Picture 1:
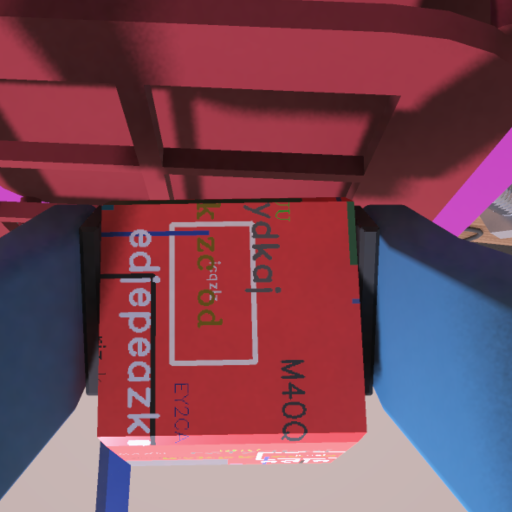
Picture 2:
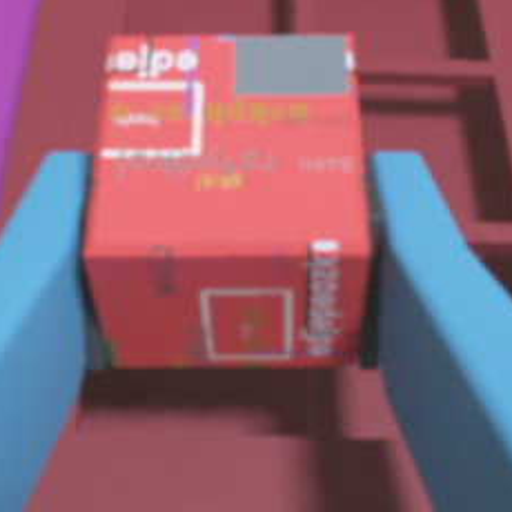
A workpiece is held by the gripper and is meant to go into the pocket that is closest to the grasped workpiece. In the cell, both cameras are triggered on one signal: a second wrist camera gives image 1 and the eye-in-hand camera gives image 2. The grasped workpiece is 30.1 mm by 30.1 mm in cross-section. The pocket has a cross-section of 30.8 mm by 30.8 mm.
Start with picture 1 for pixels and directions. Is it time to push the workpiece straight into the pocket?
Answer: Not yet. Swing the workpiece's tail end 3.6° left and 4.7° away from the camera, pivoting on its leading end. Shift the workpiece 4.7 mm right and 2.0 mm towards the camera. Then push it straight in.
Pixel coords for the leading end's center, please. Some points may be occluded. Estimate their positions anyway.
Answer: [227, 236]
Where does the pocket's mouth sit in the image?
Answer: [267, 135]
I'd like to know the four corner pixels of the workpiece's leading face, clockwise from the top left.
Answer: [110, 200], [344, 196], [321, 265], [134, 268]
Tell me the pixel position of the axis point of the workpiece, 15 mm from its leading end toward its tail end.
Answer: [229, 344]
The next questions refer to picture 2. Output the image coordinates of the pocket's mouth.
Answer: [198, 327]
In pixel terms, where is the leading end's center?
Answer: [235, 259]
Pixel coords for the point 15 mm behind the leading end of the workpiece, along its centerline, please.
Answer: [232, 199]
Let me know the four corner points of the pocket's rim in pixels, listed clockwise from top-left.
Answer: [99, 231], [304, 237], [312, 437], [75, 432]
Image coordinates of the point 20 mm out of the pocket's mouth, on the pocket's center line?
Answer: [200, 245]
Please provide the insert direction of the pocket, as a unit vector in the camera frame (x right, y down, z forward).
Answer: [-0.04, 0.74, 0.67]
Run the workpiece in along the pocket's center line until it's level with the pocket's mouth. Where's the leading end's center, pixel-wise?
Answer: [232, 315]
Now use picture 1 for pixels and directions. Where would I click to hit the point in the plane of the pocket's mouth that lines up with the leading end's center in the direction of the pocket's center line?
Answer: [232, 139]
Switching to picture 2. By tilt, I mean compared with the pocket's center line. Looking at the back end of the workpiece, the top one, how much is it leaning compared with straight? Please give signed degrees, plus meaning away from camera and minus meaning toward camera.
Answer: -4.8°
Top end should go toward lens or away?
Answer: away
